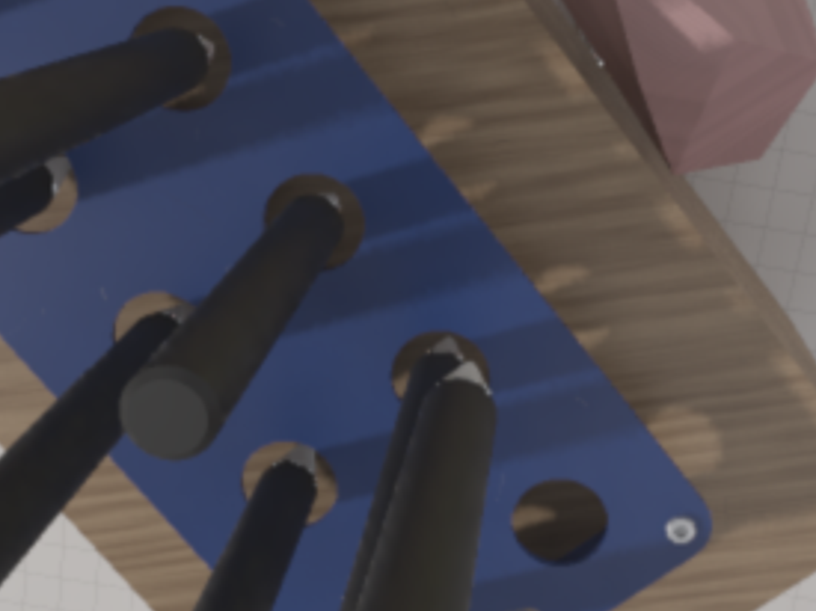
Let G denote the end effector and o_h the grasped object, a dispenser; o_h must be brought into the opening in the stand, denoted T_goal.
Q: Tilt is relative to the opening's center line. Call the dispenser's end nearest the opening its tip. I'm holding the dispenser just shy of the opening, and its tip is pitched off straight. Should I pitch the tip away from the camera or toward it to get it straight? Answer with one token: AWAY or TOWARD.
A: TOWARD
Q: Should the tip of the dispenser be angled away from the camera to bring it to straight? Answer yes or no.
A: no
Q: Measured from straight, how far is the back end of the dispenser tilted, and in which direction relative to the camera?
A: 2°, toward the camera
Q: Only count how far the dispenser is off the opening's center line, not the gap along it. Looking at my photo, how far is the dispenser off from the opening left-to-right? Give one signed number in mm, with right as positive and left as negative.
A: -14.6 mm
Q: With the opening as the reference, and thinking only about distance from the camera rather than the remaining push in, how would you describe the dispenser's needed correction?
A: Further from the camera
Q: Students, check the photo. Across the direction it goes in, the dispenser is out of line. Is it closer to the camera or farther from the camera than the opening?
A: Closer
